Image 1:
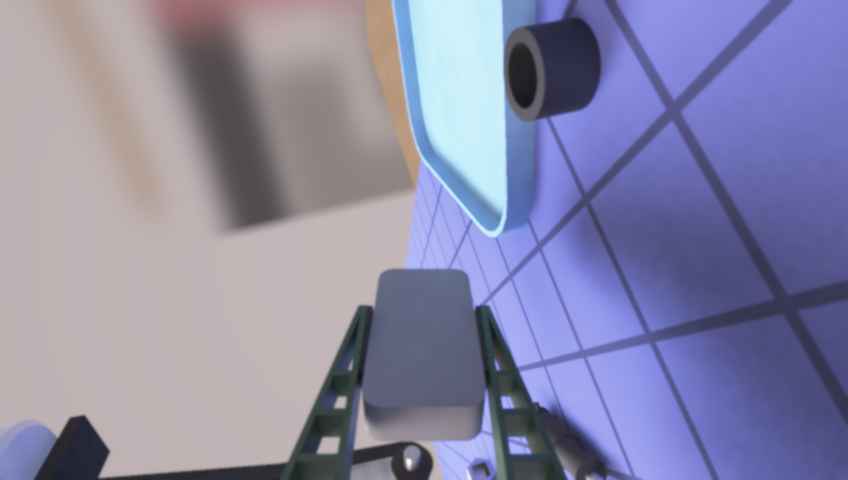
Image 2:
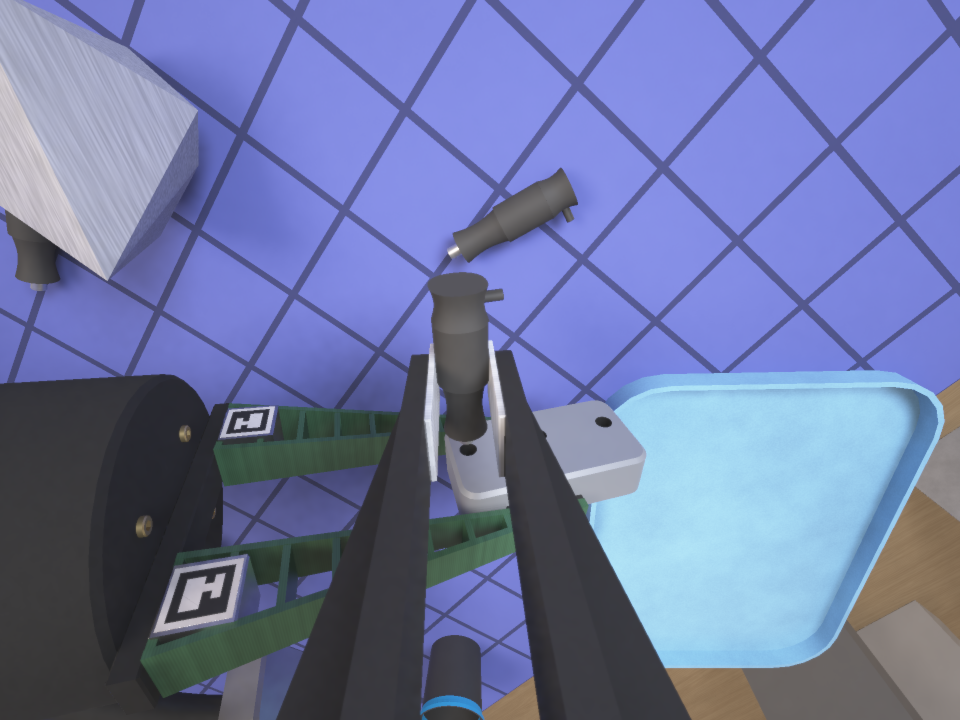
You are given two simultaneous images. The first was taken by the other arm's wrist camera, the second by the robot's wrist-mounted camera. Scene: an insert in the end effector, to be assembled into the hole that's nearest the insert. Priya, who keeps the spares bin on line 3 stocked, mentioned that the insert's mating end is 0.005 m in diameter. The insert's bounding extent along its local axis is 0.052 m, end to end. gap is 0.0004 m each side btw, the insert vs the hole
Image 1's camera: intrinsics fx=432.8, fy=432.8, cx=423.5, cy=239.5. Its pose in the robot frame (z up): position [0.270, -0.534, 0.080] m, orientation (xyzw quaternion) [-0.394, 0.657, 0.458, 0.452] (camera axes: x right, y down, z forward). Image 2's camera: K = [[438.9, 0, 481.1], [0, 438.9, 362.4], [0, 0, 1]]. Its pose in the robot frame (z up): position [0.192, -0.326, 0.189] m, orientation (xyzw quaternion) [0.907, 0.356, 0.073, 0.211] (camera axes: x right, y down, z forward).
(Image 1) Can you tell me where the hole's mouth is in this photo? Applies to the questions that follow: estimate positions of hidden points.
(434, 424)
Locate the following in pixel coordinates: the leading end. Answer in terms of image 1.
(412, 452)
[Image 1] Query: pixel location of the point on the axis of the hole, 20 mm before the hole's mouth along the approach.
(434, 464)
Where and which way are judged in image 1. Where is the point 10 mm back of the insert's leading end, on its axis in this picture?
(412, 472)
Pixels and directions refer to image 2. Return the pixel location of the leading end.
(466, 439)
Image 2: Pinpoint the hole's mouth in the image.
(468, 449)
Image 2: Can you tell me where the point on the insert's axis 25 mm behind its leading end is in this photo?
(462, 372)
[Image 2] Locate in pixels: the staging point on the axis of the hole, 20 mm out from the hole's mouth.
(466, 402)
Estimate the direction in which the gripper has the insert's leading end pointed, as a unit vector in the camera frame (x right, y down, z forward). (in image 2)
[0.02, 0.84, 0.55]
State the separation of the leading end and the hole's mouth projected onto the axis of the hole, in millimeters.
11
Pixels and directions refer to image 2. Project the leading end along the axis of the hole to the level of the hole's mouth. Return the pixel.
(467, 464)
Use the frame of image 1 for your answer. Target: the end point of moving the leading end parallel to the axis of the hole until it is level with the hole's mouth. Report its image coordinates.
(411, 429)
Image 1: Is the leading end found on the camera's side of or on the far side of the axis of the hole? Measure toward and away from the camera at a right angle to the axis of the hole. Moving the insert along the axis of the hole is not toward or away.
Camera's side
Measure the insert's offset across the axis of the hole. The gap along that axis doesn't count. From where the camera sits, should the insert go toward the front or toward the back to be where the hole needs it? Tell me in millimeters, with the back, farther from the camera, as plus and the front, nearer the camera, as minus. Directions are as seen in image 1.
+2 mm
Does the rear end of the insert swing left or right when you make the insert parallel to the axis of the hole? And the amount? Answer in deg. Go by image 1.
0°
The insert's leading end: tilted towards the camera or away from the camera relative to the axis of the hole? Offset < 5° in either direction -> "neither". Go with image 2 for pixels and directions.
neither
